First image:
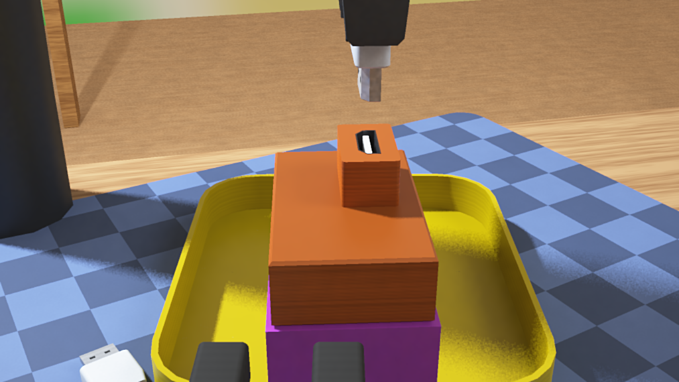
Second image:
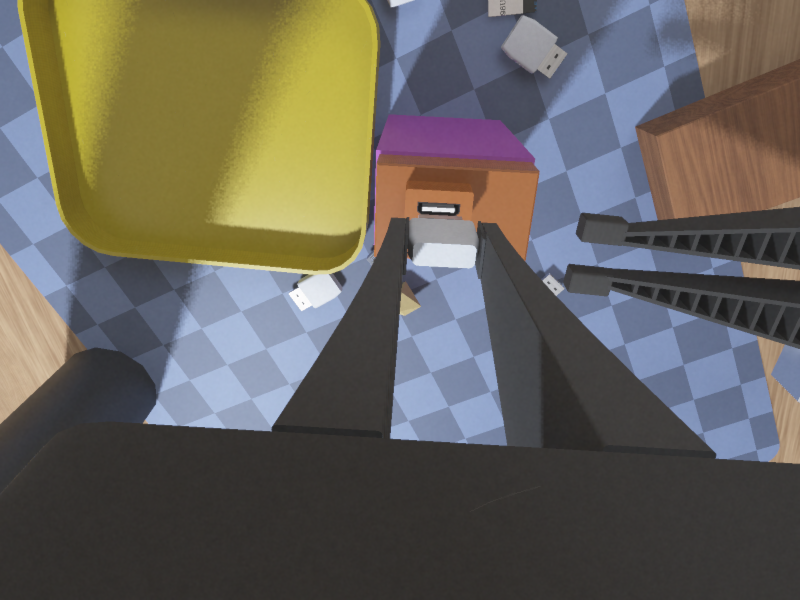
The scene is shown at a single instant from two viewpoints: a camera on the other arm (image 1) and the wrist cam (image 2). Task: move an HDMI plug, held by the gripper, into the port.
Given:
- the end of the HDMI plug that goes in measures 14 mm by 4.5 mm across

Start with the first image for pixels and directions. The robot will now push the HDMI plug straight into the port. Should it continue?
Yes. It's lined up and straight, so slide it straight in.
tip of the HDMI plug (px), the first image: x=368, y=92
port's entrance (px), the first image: x=367, y=141
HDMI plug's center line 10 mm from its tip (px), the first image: x=369, y=51
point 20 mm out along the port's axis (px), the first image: x=368, y=63
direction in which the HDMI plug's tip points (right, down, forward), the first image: [0.00, 0.89, 0.46]
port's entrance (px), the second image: x=438, y=210
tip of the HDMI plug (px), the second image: x=439, y=221
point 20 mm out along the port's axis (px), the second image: x=440, y=229
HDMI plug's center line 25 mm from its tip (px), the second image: x=443, y=249
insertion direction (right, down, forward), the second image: [0.03, -0.44, 0.90]
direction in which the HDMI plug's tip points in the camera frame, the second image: [0.02, -0.44, 0.90]
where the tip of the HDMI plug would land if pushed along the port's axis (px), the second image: x=438, y=210
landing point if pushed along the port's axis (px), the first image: x=367, y=141
